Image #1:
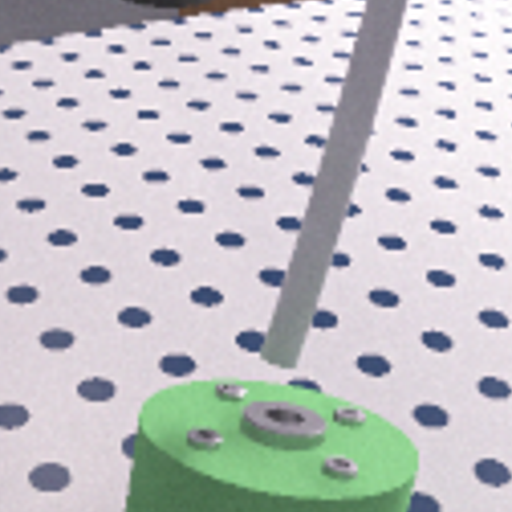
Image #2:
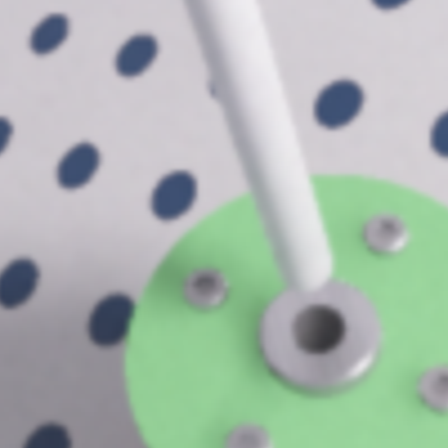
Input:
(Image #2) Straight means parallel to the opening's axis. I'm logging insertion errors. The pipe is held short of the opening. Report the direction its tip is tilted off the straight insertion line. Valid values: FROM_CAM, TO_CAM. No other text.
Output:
FROM_CAM
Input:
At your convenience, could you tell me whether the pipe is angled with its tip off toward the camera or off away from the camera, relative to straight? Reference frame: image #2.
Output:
Away
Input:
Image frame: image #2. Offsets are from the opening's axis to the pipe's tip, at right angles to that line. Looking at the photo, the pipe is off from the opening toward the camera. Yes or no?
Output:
No
